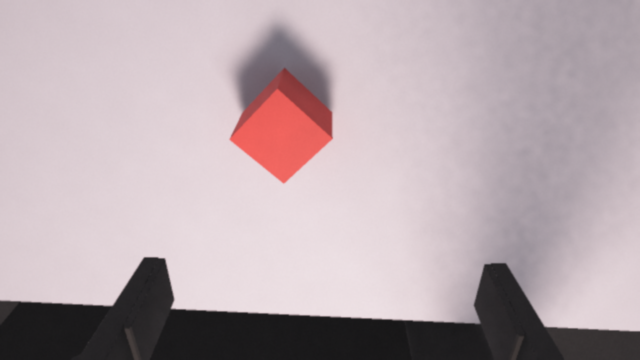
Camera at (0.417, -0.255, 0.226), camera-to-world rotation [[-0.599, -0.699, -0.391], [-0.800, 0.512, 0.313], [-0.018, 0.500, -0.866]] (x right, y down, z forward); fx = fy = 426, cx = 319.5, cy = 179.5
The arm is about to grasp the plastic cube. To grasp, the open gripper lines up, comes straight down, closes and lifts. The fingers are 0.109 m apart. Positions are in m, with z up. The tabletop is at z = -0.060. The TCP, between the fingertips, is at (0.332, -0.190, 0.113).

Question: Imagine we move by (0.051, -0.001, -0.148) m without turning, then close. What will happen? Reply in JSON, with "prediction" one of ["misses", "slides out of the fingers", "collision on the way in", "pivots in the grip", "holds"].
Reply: {"prediction": "misses"}

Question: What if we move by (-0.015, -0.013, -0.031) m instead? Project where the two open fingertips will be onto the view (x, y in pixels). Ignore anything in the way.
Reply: (240, 235) and (498, 239)

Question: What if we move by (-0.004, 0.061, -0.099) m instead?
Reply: (158, 213) and (338, 216)
